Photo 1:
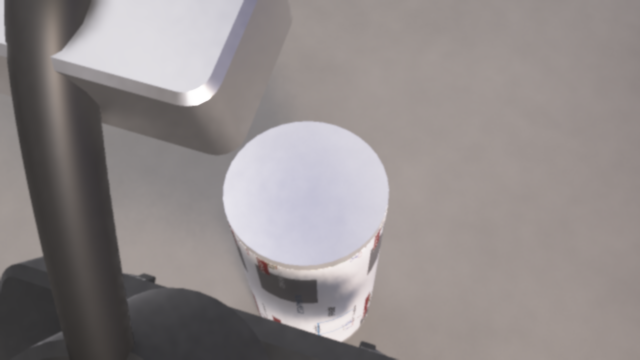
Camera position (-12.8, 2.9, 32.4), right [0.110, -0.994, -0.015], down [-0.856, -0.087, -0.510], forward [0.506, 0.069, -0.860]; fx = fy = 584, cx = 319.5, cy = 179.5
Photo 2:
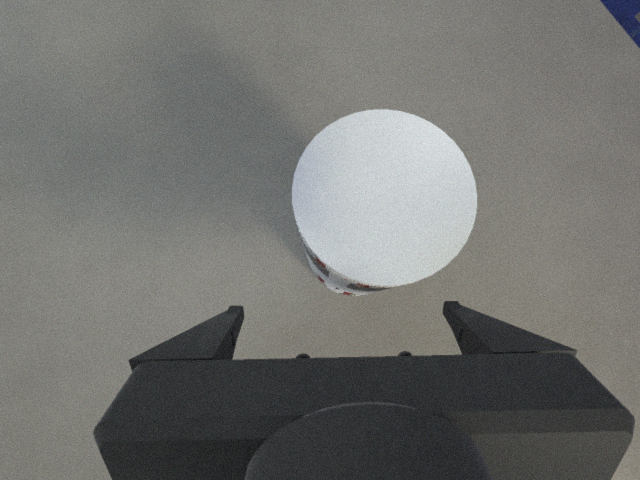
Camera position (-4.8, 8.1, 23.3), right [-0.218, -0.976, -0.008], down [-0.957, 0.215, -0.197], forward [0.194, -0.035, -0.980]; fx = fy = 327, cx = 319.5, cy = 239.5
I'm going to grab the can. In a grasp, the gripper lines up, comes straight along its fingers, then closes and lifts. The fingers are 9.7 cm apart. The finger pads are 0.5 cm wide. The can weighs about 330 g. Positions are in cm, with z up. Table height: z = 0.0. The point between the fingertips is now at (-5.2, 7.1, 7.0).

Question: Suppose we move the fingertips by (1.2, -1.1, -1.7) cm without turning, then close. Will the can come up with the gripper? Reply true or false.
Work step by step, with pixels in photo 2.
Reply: Open fingertips: (266, 284) and (443, 280)
Their height above the table: 5.3 cm
Way in: clear.
The fingers overlap it by 1.3 cm from their tips.
They only catch its edge, so the first finger pushes it aside.
Answer: false

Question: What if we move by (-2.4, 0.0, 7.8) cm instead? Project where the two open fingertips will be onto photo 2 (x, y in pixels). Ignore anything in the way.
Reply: (185, 416) and (588, 408)

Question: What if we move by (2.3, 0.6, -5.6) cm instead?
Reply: (249, 278) and (393, 274)

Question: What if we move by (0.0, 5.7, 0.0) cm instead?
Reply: (127, 337) and (328, 333)

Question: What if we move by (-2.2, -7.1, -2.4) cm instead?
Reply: (386, 322) and (561, 319)
